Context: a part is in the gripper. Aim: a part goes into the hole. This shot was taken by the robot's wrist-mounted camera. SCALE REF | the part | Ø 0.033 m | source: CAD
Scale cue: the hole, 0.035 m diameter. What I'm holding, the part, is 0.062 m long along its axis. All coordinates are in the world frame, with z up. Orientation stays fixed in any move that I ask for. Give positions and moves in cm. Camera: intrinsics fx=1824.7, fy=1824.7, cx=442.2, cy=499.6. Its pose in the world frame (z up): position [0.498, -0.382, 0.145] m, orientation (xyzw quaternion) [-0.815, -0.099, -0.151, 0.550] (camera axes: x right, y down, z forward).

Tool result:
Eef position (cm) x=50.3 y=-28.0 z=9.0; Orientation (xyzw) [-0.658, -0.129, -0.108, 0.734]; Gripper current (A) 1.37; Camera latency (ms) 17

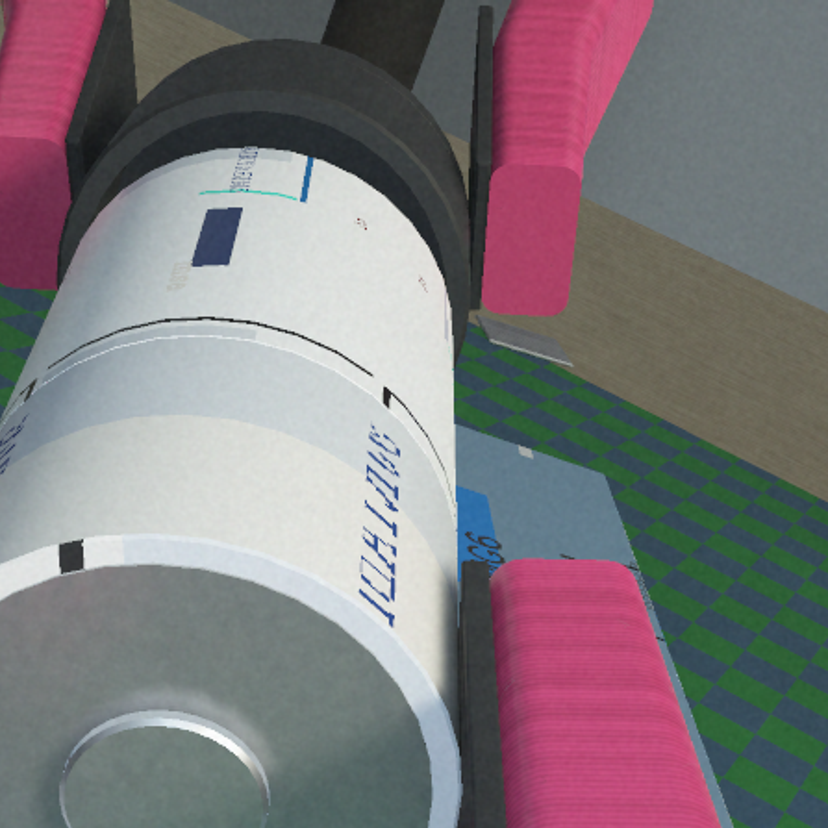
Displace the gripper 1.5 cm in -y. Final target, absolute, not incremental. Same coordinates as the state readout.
x=50.3 y=-29.5 z=9.0
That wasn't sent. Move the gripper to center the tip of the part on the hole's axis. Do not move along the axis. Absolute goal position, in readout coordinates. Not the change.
x=50.3 y=-28.0 z=8.7
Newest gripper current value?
1.37 A
